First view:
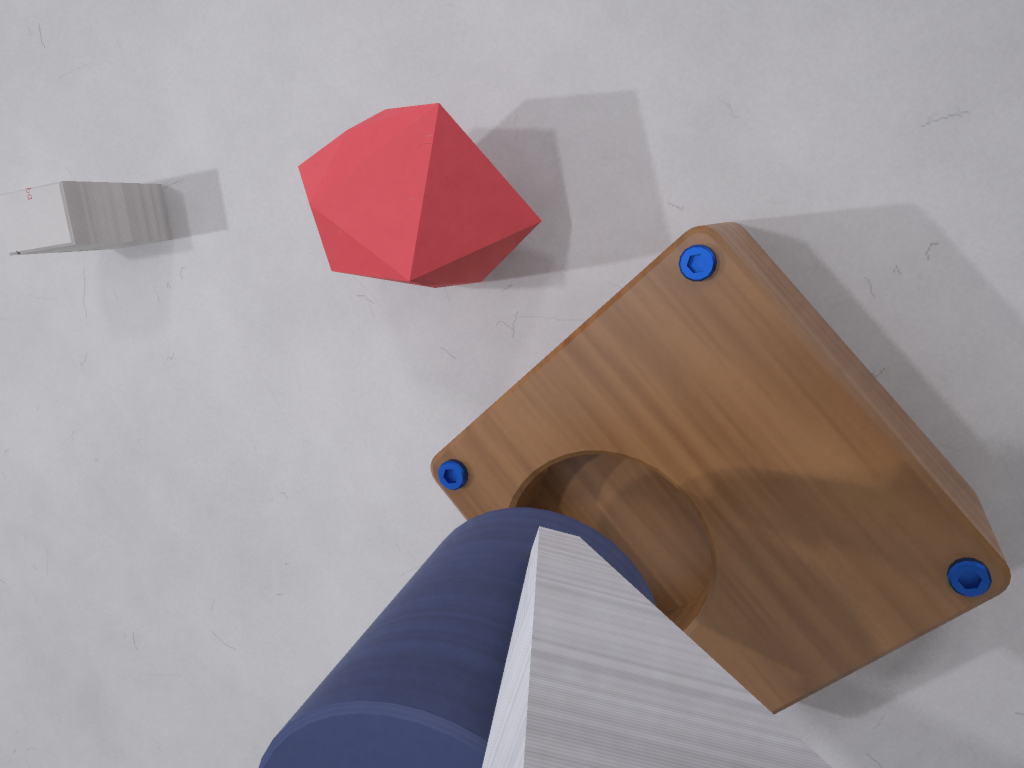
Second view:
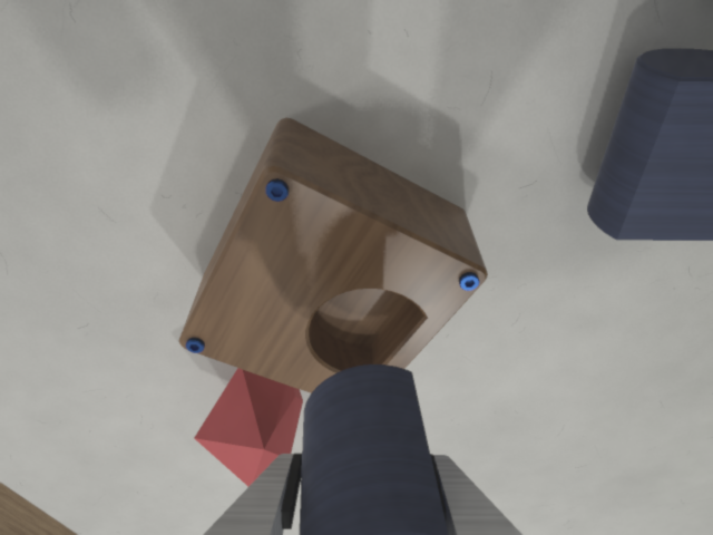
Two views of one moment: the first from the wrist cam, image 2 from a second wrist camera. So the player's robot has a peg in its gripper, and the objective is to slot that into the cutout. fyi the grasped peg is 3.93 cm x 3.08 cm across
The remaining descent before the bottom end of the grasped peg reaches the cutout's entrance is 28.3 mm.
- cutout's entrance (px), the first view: (604, 556)
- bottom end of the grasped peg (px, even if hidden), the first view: (538, 618)
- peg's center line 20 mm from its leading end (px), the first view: (497, 697)
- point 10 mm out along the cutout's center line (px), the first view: (588, 578)
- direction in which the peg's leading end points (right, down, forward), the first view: [0.31, -0.28, 0.91]
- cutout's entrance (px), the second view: (368, 337)
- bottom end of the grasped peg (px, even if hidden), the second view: (371, 412)
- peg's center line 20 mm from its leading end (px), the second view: (377, 472)
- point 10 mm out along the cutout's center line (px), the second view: (369, 359)
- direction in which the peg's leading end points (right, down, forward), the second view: [-0.06, -0.52, 0.85]
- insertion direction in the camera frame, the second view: [-0.01, -0.60, 0.80]
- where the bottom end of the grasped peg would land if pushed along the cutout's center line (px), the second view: (368, 343)
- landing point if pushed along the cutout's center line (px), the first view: (590, 549)
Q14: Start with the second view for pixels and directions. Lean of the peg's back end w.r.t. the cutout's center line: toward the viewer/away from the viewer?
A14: toward
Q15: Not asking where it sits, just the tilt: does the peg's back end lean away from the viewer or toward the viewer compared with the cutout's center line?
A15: toward
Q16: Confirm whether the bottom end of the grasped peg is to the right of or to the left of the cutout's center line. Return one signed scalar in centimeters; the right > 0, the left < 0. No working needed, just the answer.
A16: -0.02
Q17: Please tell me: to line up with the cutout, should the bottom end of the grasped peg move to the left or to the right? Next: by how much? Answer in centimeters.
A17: right, 0.02 cm
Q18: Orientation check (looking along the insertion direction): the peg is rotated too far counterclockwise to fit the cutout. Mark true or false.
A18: True
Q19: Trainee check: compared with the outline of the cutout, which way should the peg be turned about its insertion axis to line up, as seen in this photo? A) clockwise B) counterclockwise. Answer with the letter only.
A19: A
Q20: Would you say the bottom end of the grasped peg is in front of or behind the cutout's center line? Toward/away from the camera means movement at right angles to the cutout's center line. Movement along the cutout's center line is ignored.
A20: behind
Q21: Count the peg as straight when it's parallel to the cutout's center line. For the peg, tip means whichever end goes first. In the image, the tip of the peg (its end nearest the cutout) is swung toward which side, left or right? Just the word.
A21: left
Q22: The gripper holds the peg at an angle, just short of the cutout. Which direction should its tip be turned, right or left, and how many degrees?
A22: Right, 3 degrees
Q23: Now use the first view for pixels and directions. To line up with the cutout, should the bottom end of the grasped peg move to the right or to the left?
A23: right
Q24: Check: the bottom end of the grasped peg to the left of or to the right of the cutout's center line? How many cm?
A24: left, 0.28 cm
